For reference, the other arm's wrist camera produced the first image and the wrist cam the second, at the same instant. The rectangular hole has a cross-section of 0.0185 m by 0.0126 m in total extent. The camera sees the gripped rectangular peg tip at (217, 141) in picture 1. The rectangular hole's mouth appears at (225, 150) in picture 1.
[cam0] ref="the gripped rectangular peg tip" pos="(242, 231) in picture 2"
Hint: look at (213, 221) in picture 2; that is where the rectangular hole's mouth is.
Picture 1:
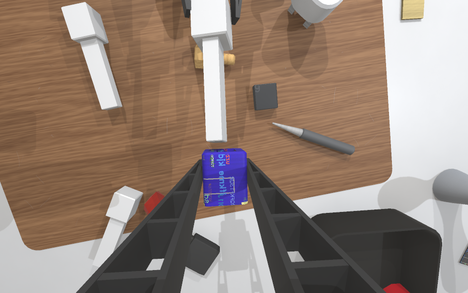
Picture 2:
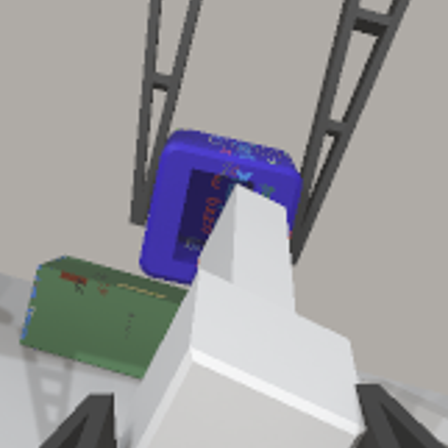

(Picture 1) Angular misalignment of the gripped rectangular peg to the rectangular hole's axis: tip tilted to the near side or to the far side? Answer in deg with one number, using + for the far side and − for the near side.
-7

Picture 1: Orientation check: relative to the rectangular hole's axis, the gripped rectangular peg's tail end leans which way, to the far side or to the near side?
Far side

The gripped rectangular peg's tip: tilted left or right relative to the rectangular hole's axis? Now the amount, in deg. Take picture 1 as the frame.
0 deg

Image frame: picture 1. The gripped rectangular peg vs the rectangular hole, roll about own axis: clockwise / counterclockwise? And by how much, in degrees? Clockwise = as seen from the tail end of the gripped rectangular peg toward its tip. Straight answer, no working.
Clockwise, 14 deg

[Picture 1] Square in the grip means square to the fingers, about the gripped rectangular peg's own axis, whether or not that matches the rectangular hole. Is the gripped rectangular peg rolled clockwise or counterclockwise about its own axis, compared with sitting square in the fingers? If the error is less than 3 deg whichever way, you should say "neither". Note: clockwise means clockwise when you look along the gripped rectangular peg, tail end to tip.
Clockwise
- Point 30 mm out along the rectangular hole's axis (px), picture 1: (224, 104)
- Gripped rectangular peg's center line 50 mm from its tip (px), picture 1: (214, 67)
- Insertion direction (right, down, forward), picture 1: [0.03, 0.99, 0.10]
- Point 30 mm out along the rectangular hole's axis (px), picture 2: (212, 250)
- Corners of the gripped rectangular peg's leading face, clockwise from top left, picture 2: (238, 187), (281, 208), (245, 274), (203, 254)
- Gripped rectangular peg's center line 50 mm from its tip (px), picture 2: (239, 327)
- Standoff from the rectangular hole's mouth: 6 mm
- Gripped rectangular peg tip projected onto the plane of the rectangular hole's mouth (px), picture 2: (241, 226)
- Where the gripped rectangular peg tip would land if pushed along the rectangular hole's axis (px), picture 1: (217, 150)

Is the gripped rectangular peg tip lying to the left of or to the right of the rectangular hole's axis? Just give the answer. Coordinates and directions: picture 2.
Right

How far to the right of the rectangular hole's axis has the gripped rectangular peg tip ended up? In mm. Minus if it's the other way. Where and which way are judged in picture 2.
+5
